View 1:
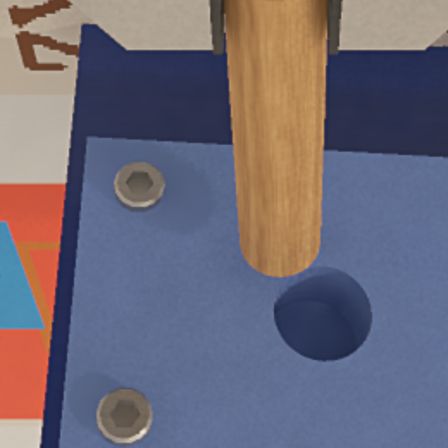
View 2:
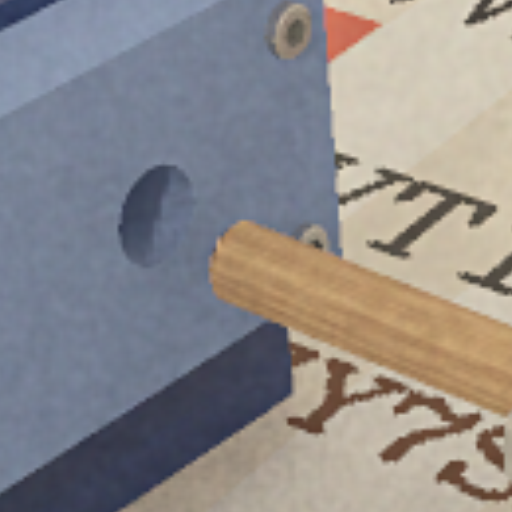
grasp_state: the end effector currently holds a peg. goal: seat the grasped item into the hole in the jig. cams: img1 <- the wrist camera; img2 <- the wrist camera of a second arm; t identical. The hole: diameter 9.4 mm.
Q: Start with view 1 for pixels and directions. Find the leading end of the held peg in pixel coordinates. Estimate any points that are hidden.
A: [280, 243]

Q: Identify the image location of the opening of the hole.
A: [322, 312]

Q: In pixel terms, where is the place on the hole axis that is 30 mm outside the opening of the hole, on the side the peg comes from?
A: [380, 166]

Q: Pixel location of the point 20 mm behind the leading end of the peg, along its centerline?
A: [278, 130]

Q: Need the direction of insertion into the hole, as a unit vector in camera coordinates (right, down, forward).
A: [-0.12, 0.57, 0.81]

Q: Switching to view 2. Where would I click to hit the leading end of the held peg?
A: [229, 258]

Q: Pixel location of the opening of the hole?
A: [157, 216]

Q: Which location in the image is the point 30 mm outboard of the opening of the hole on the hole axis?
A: [406, 333]

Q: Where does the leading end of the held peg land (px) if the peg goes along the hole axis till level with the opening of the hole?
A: [198, 243]

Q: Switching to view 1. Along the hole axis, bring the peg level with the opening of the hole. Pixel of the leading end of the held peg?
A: [275, 260]

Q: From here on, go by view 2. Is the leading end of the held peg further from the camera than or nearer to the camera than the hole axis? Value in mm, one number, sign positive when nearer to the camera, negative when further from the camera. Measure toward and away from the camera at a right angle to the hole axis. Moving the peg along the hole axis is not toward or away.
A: -6.7

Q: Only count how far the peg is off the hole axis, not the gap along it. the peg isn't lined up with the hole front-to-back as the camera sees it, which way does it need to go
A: forward, toward the camera

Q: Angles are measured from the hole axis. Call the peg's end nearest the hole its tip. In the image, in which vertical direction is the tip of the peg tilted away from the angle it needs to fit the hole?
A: Down

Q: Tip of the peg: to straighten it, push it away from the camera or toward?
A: Away

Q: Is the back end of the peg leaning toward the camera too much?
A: No

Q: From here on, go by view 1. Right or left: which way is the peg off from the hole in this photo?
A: It's off to the left.

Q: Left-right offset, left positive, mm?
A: 5.9 mm
